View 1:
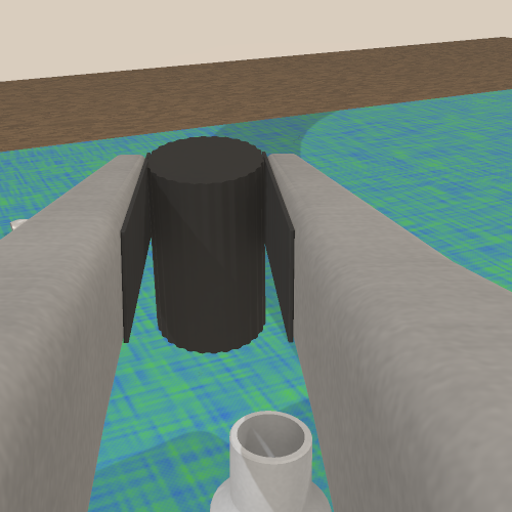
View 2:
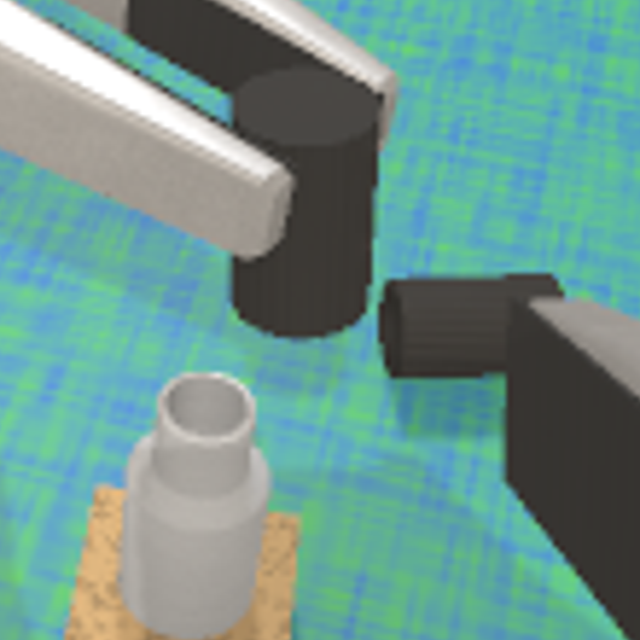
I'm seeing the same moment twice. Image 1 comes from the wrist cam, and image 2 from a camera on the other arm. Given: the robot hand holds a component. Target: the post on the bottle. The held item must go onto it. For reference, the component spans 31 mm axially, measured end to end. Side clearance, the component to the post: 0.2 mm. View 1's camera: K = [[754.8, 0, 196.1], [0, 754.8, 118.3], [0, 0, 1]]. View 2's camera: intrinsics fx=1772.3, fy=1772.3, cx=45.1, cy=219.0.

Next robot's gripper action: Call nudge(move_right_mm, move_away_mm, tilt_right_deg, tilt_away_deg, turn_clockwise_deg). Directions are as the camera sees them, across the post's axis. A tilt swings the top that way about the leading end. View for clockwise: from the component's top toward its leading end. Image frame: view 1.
nudge(10.1, -6.0, 1, 7, 0)
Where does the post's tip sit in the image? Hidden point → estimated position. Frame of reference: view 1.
[270, 434]
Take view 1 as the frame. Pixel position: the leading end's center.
[211, 318]
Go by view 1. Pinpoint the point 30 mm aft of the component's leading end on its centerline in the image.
[205, 161]
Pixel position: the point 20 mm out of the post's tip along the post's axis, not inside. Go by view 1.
[271, 329]
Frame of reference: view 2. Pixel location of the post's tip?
[207, 405]
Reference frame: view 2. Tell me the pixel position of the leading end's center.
[299, 296]
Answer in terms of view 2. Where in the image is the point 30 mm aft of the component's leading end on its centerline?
[305, 109]
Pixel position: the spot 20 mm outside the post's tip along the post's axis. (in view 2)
[219, 303]
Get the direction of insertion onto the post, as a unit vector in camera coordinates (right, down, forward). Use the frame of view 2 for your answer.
[-0.02, 0.75, 0.66]
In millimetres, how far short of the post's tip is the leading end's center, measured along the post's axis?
18.6 mm
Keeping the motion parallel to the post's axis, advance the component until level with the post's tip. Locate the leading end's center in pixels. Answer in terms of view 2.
[284, 390]
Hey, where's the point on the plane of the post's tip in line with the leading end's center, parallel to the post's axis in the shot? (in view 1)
[213, 412]
